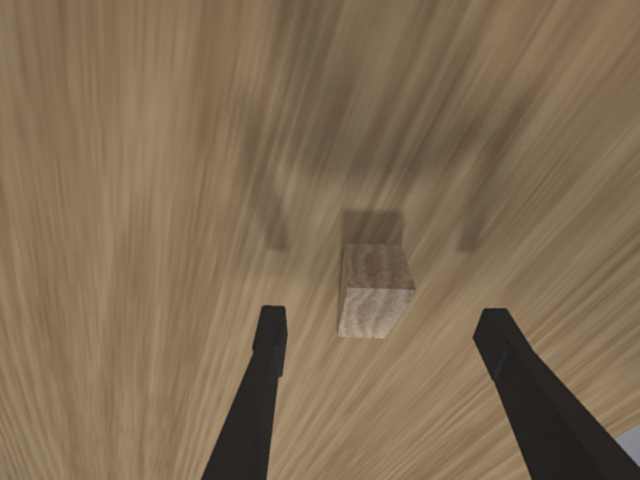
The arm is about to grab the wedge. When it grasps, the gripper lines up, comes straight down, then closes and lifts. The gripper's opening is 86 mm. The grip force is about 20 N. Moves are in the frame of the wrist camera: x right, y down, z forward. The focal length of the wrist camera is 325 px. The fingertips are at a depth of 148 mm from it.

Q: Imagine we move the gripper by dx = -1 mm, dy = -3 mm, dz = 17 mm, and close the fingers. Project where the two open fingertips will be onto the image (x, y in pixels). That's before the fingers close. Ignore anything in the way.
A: (288, 306) and (459, 308)

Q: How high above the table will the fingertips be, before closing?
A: 23 mm

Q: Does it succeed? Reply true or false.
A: true

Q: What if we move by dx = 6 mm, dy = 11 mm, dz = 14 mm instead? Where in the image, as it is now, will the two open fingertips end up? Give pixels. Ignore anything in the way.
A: (301, 336) and (475, 338)

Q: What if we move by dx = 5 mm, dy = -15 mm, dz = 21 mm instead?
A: (300, 282) and (466, 284)
